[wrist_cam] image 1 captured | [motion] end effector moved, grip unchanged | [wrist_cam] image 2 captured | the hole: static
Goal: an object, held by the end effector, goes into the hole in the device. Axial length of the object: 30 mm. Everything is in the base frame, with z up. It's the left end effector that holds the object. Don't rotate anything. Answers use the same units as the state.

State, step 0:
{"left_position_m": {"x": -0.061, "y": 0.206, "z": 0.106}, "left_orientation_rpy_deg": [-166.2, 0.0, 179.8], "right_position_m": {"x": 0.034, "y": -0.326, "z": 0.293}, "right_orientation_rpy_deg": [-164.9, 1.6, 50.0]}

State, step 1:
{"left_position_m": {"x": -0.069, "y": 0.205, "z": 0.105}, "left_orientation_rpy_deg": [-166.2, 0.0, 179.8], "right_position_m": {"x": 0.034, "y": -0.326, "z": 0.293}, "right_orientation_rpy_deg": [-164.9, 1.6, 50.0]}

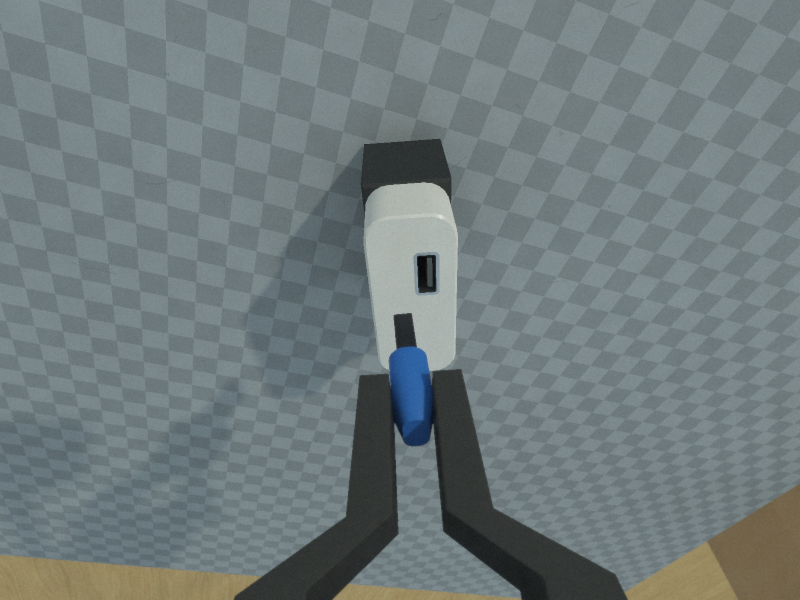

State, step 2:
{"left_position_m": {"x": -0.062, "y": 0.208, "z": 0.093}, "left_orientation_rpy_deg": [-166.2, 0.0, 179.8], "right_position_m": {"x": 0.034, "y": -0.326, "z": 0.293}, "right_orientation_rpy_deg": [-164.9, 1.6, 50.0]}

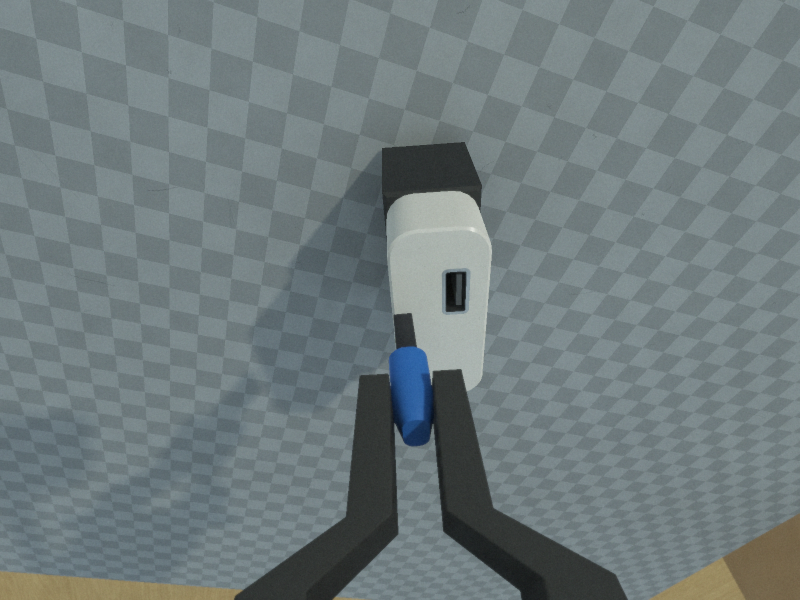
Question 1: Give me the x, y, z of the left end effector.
{"x": -0.062, "y": 0.208, "z": 0.093}

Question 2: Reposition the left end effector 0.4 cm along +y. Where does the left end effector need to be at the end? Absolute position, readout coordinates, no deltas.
{"x": -0.062, "y": 0.212, "z": 0.093}
